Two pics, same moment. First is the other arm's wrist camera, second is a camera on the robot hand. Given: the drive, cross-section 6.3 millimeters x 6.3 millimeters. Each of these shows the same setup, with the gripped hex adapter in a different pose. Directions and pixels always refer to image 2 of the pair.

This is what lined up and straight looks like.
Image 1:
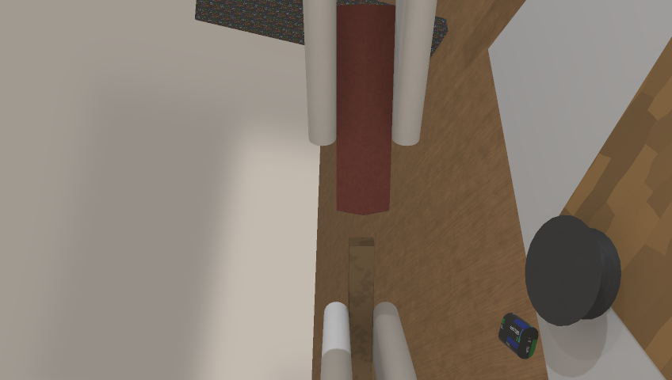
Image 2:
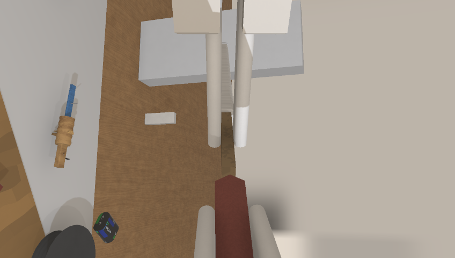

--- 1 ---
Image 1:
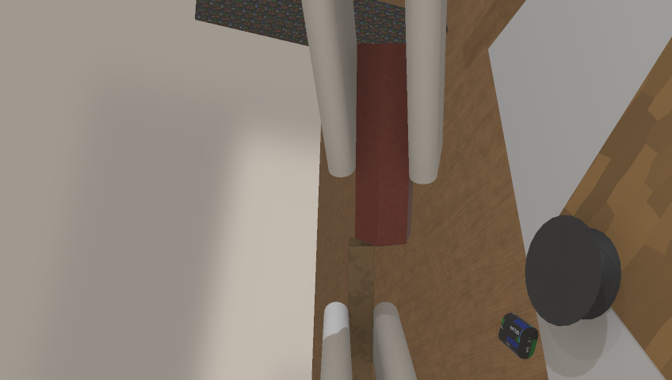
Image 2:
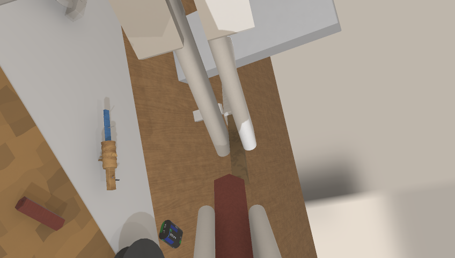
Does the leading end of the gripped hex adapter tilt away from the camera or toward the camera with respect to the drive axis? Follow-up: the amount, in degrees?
0°
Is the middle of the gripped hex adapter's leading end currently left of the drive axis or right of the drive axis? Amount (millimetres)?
Left, 5.4 mm
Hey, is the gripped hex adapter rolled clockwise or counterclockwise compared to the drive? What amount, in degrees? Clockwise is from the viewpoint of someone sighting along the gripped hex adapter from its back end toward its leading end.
Clockwise, 16°
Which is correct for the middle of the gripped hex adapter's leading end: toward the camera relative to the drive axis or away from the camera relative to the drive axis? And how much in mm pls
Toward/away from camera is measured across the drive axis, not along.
Away, 0.9 mm
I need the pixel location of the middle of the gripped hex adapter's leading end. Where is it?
[228, 185]
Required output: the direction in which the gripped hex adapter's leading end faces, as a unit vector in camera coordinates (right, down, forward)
[-0.05, -0.60, 0.80]

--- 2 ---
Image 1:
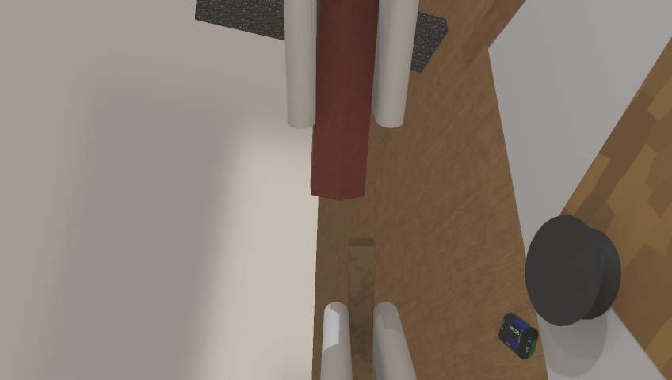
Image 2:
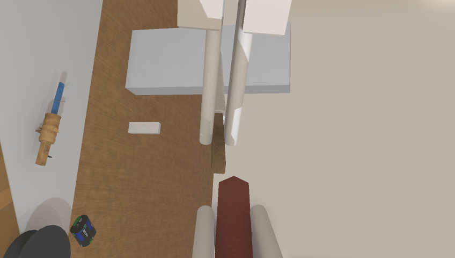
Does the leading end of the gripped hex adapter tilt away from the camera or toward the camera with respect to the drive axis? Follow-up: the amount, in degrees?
Away, 1°
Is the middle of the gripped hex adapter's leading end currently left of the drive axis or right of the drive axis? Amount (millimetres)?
Right, 6.2 mm
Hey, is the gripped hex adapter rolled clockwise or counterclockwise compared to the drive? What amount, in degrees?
Counterclockwise, 5°
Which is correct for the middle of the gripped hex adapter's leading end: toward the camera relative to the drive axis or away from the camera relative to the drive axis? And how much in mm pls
Away, 1.3 mm
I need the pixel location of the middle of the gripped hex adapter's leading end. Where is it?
[233, 188]
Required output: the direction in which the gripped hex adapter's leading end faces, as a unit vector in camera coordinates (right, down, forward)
[0.02, -0.52, 0.85]

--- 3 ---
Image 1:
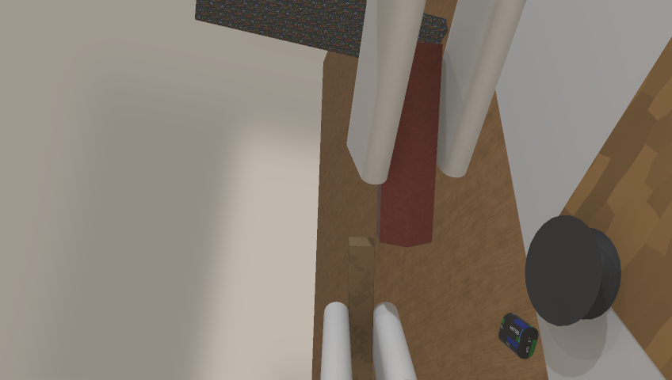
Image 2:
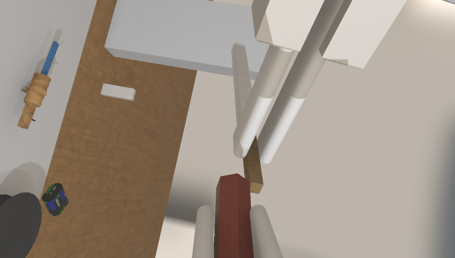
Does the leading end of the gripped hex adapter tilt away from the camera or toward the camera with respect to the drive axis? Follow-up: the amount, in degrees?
Toward, 3°
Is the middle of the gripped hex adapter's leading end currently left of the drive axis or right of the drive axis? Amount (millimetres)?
Left, 9.3 mm
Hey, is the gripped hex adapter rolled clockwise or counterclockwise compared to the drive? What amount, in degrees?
Counterclockwise, 2°
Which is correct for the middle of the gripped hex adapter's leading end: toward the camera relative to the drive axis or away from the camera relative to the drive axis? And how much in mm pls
Toward, 4.7 mm
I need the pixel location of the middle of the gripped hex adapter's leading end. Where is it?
[232, 184]
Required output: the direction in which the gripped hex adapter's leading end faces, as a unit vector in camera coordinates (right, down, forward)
[0.01, -0.64, 0.77]

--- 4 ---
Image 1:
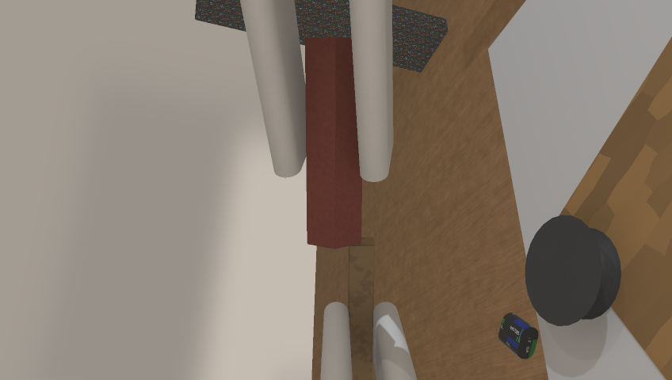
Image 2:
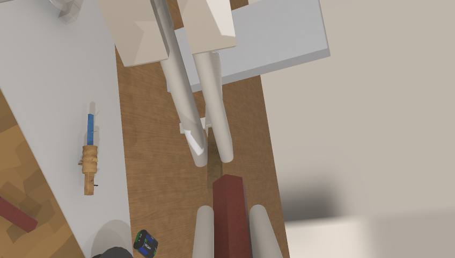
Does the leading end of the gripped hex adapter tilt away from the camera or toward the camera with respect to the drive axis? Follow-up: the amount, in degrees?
Toward, 3°
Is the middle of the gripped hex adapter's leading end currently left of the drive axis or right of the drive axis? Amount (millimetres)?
Right, 6.2 mm
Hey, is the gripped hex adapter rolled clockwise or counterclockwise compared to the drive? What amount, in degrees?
Counterclockwise, 3°
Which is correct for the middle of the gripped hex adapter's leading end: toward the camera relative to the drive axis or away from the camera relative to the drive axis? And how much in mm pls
Toward, 5.6 mm
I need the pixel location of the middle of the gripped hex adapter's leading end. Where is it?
[229, 185]
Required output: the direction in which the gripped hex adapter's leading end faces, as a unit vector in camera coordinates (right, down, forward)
[-0.04, -0.61, 0.79]
